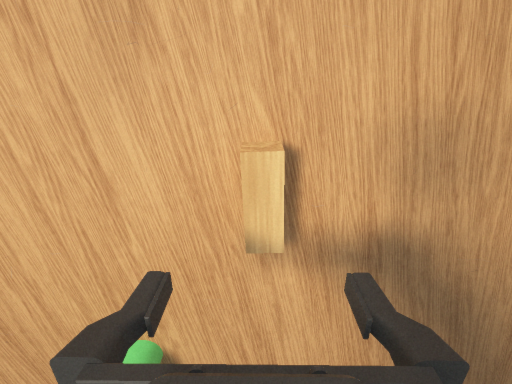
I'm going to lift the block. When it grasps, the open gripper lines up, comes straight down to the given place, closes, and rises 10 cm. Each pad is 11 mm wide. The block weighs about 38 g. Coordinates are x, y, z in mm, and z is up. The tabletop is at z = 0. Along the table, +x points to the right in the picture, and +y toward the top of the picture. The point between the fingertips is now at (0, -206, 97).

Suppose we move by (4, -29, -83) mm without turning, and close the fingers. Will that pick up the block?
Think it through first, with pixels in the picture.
Open fingertips: (212, 237) and (314, 237)
Their height above the table: 14 mm
Way in: clear.
The fingers overlap it by 16 mm from their tips.
Width at the pads: 27 mm
Once gripped, the pads press on it head-on.
Weight: about 38 g
Center of mass: (263, 197), 36 mm horizontally from the middle of where it's gripped
The pads can hold that.
Answer: Yes
